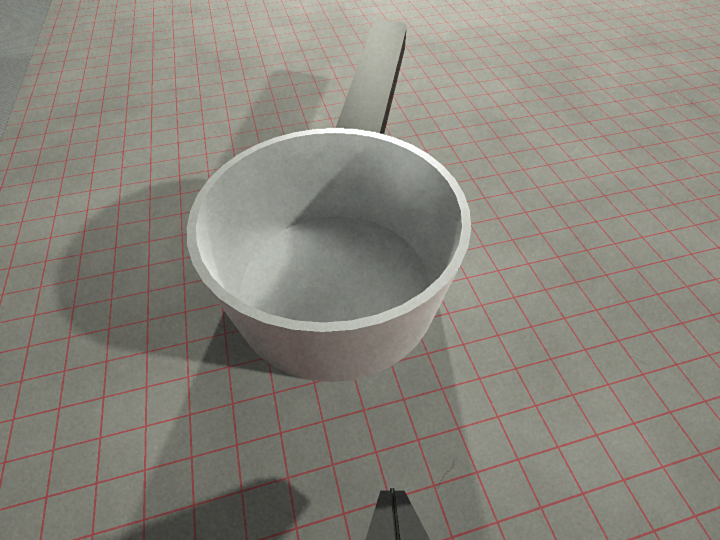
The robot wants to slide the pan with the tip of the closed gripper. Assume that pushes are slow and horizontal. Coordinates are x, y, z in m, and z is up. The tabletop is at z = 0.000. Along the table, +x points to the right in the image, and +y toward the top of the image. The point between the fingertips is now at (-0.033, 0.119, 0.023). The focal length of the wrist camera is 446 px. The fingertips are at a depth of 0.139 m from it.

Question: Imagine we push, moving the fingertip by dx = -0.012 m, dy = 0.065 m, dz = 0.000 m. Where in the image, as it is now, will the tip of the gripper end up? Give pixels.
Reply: (355, 320)

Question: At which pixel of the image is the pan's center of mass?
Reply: (338, 242)

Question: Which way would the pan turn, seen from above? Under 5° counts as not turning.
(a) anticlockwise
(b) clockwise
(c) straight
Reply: c

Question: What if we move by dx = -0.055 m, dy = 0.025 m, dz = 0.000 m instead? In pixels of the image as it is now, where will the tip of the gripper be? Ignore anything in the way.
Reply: (229, 421)

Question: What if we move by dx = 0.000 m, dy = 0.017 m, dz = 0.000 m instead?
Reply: (389, 443)

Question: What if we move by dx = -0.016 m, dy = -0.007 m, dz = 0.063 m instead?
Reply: (329, 468)

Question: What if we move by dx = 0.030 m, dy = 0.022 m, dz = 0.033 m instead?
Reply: (502, 391)
